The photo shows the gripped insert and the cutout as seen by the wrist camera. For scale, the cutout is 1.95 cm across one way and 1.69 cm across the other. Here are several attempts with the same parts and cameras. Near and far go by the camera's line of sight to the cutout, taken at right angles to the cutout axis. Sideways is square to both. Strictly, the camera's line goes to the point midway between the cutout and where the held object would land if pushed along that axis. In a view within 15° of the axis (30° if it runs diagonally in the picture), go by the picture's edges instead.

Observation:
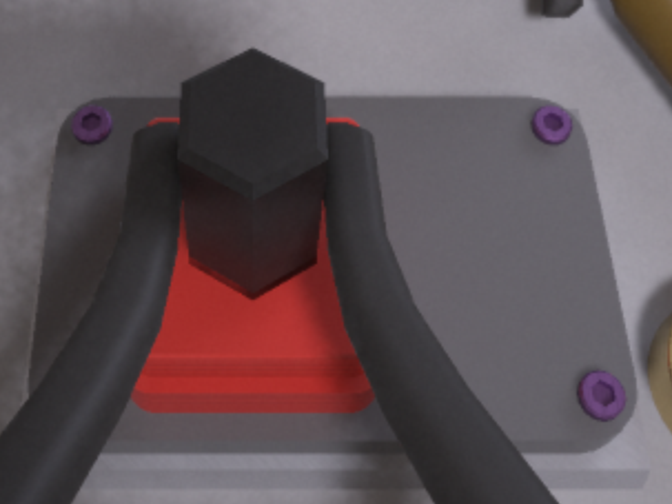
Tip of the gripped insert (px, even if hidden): (252, 224)
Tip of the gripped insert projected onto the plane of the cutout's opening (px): (252, 228)

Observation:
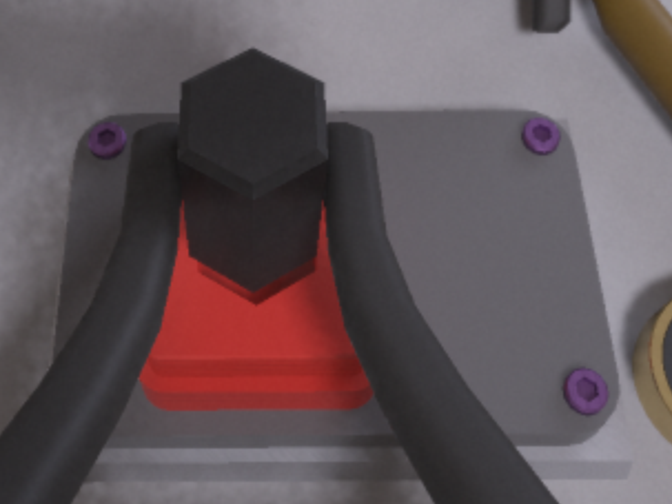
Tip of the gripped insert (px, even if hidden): (252, 224)
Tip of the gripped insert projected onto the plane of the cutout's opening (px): (254, 260)

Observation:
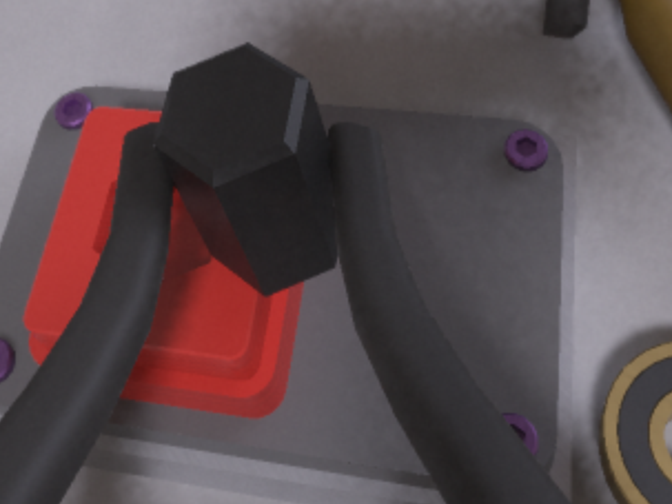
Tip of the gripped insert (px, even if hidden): (280, 231)
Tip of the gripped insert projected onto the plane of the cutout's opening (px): (281, 233)

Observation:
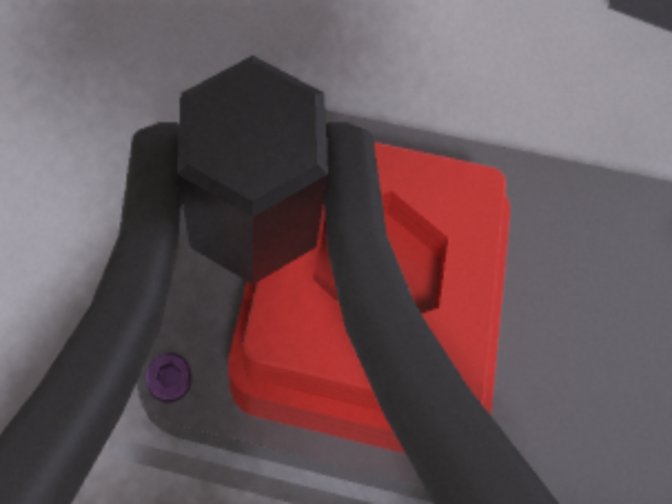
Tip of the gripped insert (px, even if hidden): (253, 214)
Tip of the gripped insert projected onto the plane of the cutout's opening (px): (253, 221)

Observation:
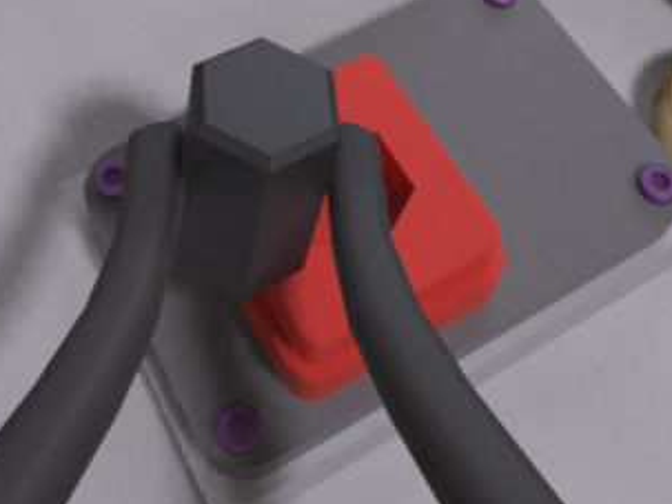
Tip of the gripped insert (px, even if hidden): (237, 239)
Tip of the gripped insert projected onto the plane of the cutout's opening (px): (237, 247)
